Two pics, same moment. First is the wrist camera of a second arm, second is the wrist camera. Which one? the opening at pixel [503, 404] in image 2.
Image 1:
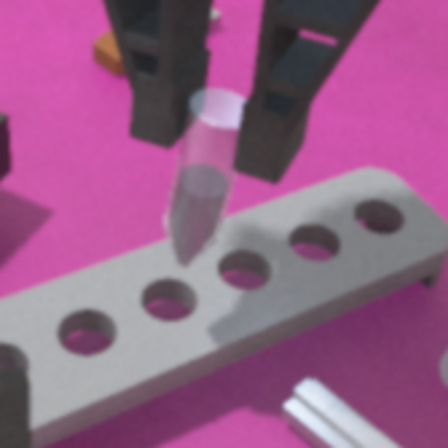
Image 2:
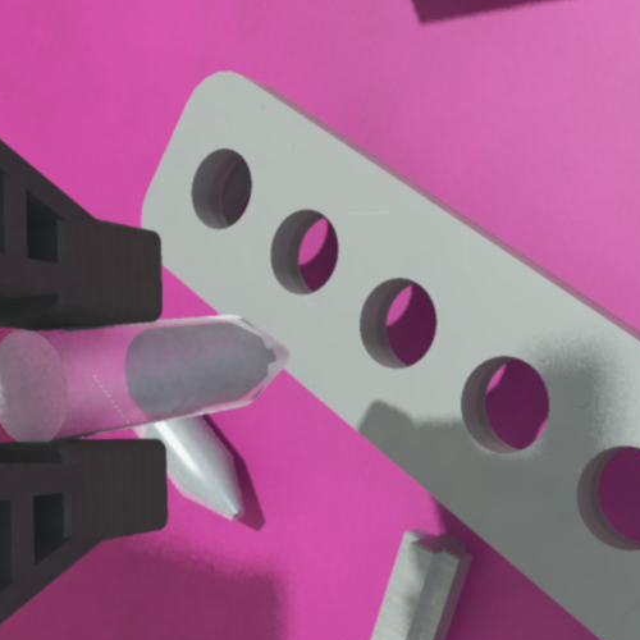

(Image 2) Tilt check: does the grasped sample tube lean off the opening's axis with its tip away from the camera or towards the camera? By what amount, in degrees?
away, 2°

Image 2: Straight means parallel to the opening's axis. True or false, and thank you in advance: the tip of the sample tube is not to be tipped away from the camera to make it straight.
True
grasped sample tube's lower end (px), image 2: [281, 354]

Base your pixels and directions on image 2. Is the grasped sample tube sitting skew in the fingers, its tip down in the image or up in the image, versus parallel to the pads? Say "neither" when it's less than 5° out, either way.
up
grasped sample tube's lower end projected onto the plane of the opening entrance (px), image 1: [177, 325]
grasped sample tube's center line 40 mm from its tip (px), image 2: [54, 384]
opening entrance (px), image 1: [244, 269]

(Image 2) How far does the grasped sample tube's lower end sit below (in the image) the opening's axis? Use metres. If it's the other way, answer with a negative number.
-0.0066

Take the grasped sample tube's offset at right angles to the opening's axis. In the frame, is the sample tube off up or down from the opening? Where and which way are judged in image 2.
up
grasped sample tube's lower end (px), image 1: [182, 263]
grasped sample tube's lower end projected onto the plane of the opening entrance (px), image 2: [363, 358]
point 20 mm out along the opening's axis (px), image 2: [432, 406]

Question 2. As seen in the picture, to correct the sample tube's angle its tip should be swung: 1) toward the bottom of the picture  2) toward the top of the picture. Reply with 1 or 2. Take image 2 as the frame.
1

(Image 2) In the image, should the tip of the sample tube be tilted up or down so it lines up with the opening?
down
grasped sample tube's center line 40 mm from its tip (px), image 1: [217, 121]

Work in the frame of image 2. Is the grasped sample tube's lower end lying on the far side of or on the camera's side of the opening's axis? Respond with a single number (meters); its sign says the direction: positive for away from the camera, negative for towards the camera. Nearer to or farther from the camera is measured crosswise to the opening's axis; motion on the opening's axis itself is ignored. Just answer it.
+0.0238
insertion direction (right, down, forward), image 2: [0.57, 0.00, 0.82]
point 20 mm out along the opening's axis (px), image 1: [253, 210]

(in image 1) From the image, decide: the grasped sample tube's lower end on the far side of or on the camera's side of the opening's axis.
camera's side

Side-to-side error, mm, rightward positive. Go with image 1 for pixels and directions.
-14.4 mm

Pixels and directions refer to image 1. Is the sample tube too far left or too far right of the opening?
left
